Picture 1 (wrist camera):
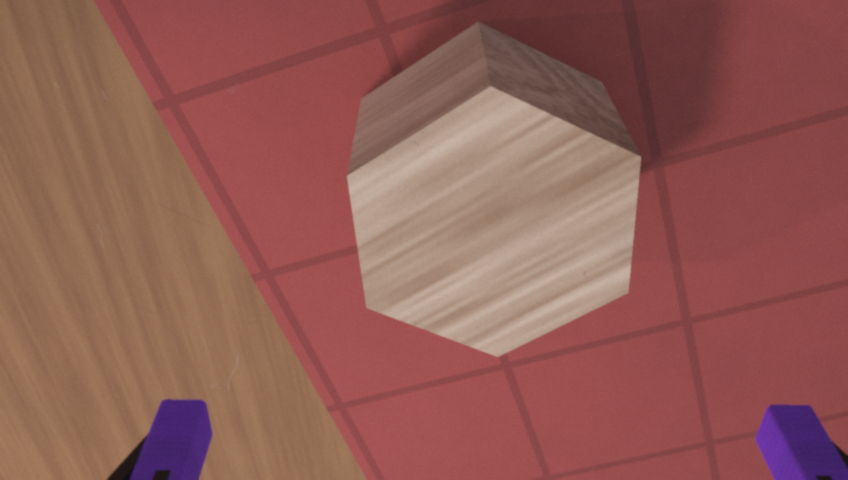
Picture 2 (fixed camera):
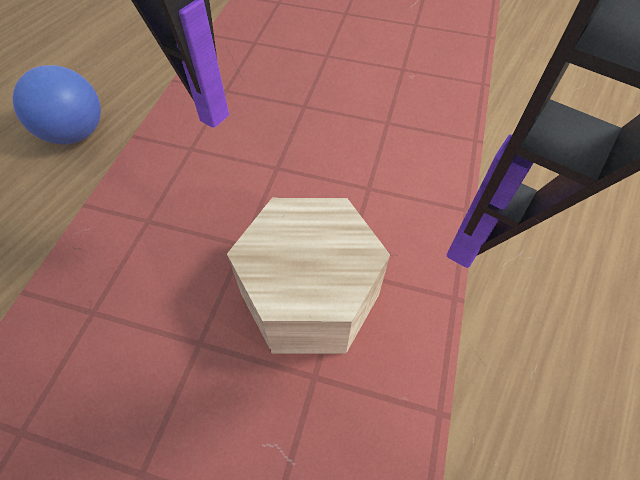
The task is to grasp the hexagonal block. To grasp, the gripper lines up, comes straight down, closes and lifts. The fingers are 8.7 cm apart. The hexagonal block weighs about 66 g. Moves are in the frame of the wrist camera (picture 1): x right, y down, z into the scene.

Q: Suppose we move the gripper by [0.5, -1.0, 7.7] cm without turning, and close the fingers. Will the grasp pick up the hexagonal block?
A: No.

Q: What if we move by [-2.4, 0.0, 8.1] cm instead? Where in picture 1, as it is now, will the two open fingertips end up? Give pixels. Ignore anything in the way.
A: [207, 345] and [535, 348]

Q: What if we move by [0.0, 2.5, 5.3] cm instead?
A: [276, 473] and [655, 476]
